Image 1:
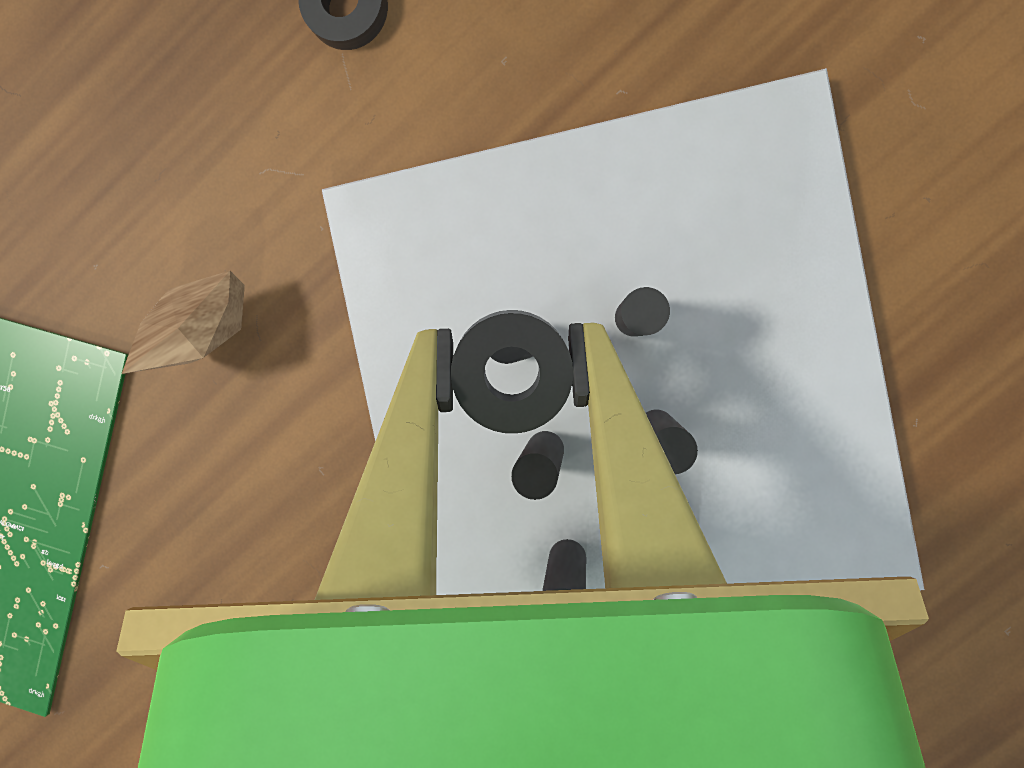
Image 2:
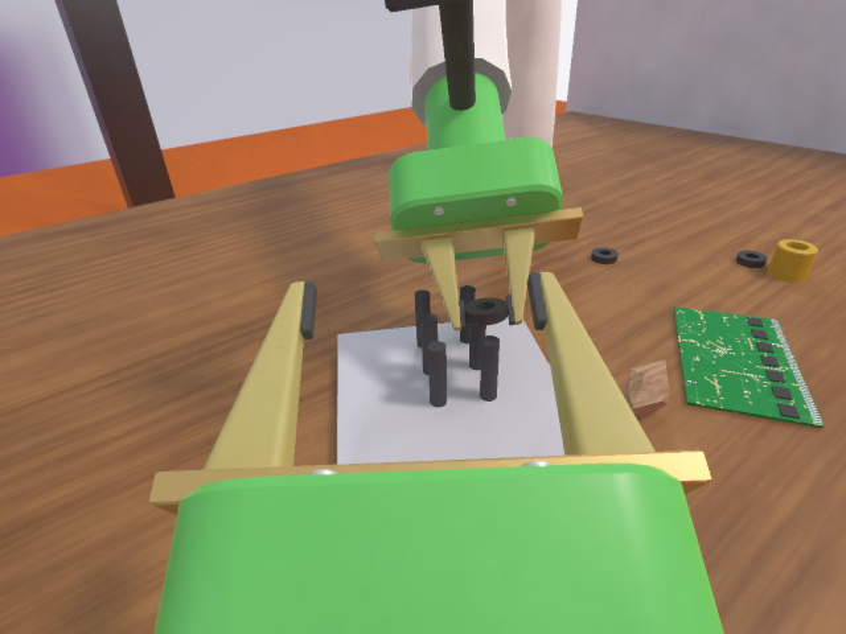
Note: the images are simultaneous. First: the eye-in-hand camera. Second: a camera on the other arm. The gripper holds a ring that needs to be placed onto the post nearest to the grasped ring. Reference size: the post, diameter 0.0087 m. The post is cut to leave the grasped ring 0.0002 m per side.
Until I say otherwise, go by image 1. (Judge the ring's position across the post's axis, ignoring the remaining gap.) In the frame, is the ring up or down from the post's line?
It's down from the line in the frame.

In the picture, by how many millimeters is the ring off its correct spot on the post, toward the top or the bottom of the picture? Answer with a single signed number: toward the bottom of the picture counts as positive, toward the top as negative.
+5 mm

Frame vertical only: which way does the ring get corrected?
Toward the top

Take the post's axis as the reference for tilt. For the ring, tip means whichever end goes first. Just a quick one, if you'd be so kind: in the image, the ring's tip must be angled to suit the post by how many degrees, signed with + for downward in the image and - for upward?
+8°

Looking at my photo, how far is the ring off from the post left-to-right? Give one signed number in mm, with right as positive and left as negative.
+2 mm

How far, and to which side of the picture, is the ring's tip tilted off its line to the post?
6° to the left

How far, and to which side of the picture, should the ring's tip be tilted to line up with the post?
6° to the right

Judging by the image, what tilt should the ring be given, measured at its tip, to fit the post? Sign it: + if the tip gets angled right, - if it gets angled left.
6°
